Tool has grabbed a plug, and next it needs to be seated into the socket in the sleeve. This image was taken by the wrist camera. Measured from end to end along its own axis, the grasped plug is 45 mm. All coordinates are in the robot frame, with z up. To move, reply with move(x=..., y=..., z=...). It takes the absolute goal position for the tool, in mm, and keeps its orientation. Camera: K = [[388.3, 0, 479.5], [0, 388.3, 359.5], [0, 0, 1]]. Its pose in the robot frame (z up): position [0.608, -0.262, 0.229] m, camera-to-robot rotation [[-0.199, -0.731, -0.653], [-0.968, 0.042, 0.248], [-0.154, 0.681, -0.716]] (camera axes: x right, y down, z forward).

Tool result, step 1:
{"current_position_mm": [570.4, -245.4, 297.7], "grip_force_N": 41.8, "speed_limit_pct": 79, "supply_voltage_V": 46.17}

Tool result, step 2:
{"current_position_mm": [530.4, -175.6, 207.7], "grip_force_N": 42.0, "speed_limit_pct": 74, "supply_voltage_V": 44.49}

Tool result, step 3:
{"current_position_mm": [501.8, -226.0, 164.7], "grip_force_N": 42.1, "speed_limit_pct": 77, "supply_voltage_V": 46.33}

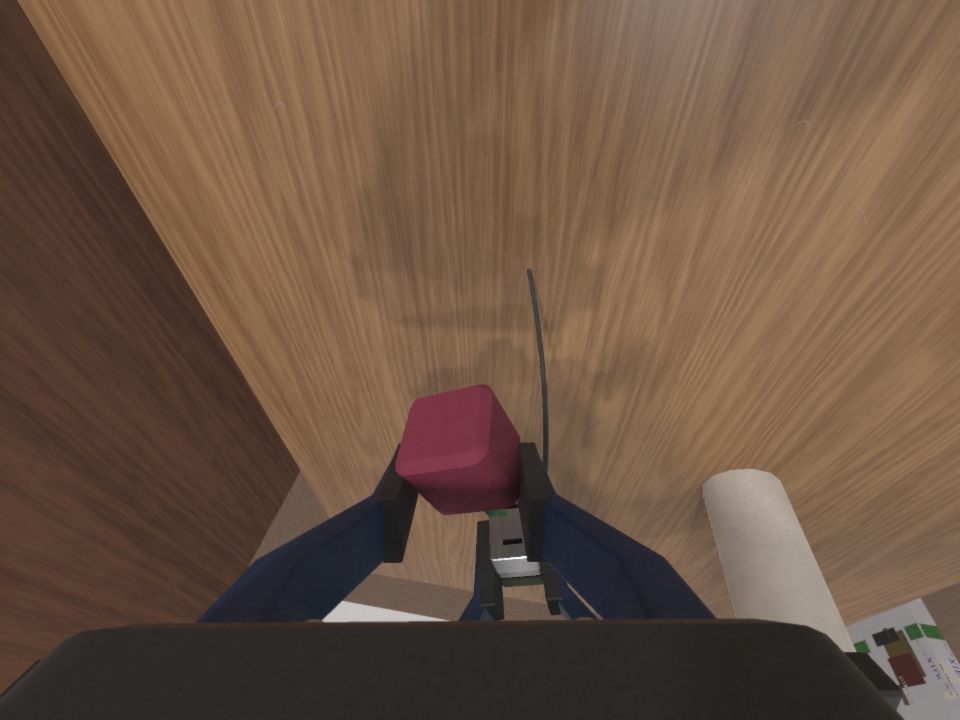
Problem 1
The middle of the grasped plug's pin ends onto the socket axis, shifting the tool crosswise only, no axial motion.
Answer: move(x=501.8, y=-228.7, z=168.7)

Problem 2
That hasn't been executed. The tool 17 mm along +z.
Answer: move(x=501.8, y=-226.0, z=181.7)

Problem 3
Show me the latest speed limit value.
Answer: 77%
